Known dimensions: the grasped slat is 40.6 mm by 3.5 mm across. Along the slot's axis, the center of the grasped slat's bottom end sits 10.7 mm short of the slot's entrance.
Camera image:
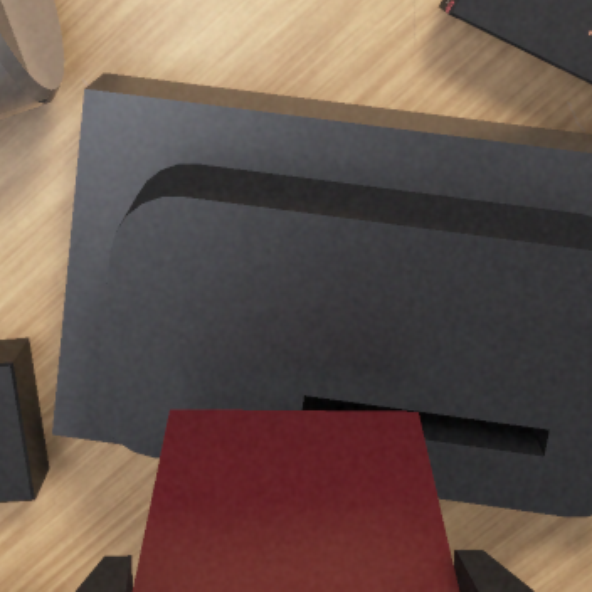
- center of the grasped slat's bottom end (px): (293, 419)
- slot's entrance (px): (423, 425)
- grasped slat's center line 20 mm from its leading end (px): (293, 480)
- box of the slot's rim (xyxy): [300, 395, 549, 456]
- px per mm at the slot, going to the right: 5.9
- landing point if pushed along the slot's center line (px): (293, 394)
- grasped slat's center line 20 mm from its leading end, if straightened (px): (291, 474)
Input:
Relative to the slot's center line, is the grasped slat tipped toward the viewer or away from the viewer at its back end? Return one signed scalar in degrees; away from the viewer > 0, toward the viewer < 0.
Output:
3
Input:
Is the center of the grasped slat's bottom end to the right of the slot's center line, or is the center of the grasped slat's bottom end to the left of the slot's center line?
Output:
left
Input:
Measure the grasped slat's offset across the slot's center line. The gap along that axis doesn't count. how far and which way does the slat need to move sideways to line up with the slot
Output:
22 mm right
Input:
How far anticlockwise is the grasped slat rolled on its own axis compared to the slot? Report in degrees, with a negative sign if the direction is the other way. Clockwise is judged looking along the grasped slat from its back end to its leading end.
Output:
8
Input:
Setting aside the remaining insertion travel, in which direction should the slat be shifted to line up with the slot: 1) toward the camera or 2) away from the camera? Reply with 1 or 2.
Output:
2
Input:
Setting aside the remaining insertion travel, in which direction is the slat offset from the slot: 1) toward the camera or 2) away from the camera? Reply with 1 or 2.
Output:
1
